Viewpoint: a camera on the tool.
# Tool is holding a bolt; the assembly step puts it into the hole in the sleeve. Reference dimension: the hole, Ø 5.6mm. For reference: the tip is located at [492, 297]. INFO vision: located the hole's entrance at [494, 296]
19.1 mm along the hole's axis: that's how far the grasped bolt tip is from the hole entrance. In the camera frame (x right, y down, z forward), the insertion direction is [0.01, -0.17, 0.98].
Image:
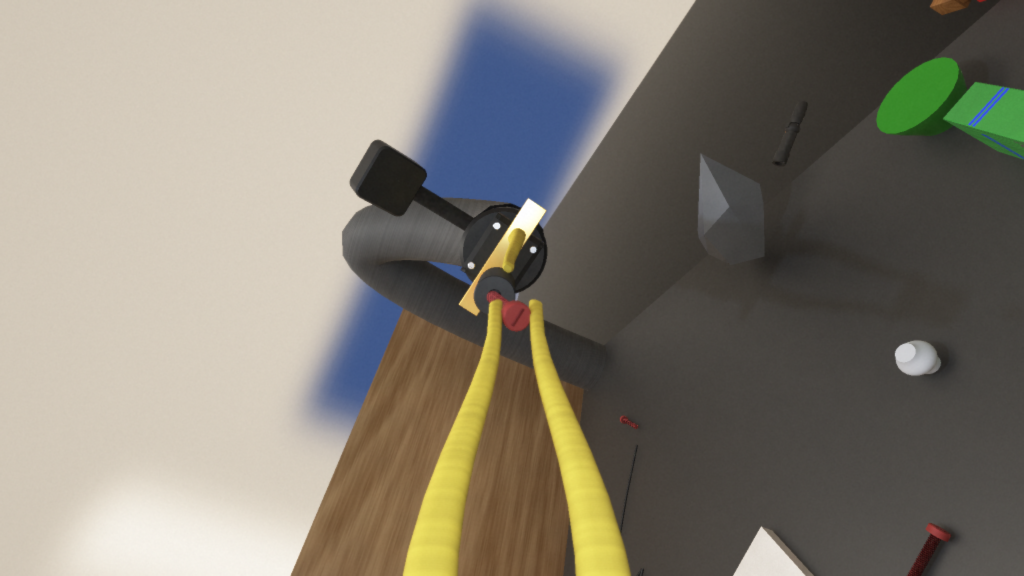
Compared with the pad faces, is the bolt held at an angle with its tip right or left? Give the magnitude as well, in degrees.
left, 15.6°

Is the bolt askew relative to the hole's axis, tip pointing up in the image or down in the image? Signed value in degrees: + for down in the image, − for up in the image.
0.4

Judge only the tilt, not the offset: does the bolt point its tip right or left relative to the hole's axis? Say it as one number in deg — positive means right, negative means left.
-15.6

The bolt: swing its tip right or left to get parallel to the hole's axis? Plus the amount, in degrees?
right, 15.6°

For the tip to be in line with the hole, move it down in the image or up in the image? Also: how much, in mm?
down, 3.5 mm

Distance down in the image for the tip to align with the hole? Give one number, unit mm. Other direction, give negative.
3.5
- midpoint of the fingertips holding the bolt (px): [515, 304]
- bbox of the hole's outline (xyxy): [488, 289, 500, 302]
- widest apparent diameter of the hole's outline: 13 px
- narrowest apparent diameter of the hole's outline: 13 px
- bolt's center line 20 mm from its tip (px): [505, 307]
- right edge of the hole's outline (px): [500, 296]
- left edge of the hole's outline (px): [487, 296]
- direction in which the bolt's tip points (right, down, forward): [-0.26, -0.16, 0.95]
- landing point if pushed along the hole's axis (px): [494, 288]
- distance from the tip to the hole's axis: 3.5 mm
